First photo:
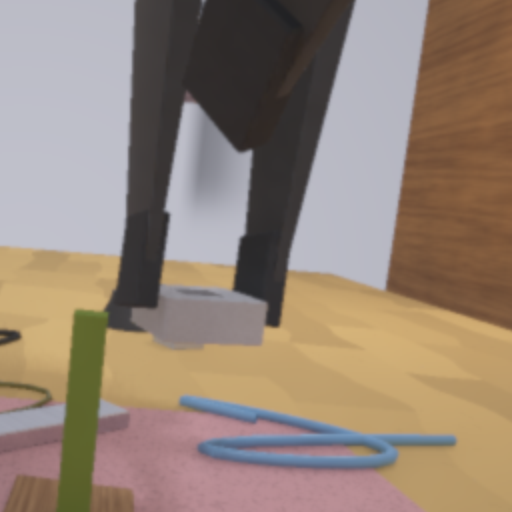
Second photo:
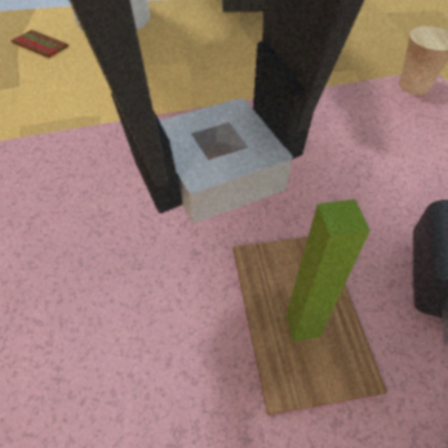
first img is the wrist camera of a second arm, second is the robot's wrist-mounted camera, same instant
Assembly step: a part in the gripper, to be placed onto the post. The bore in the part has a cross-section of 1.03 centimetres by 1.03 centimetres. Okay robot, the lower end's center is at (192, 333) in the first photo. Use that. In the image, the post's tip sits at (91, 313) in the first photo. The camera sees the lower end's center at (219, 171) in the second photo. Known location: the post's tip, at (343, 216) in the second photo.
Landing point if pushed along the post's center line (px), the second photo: (219, 173)
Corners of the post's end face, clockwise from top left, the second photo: (317, 203), (355, 198), (370, 230), (330, 235)
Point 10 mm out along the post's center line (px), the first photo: (94, 278)
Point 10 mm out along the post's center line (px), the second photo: (353, 188)
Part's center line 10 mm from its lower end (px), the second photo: (219, 142)
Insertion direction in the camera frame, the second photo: [-0.02, 0.63, 0.77]
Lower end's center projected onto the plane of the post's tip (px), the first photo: (192, 335)

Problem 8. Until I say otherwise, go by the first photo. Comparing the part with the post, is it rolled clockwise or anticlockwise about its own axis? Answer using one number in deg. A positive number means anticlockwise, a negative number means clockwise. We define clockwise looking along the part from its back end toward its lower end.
+17
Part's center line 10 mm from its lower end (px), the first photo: (197, 294)

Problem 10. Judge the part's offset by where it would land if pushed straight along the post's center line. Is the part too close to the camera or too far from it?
Too close

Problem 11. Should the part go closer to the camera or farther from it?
Farther
